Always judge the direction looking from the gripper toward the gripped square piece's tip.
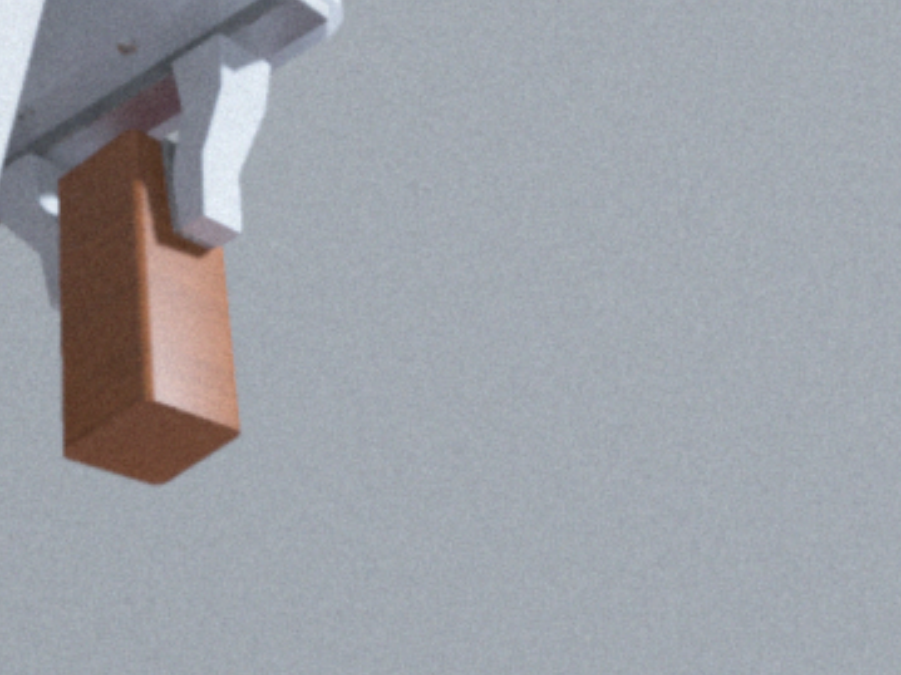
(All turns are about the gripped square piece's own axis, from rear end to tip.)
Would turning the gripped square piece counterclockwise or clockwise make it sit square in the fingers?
counterclockwise
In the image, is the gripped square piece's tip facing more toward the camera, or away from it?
toward
